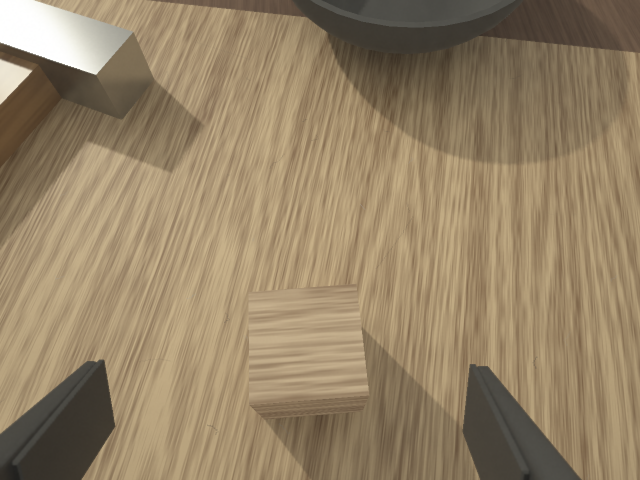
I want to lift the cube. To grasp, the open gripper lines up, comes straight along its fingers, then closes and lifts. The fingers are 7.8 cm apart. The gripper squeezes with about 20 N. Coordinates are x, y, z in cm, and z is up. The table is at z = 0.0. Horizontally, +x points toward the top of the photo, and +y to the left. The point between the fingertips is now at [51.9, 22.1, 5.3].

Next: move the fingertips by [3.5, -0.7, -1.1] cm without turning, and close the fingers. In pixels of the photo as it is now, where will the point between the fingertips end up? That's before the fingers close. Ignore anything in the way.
[320, 268]

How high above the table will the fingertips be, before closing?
4.2 cm

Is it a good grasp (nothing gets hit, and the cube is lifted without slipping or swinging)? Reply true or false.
false

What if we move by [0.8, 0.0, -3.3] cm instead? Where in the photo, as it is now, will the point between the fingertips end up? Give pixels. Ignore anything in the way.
[297, 384]

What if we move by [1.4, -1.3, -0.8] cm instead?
[343, 343]
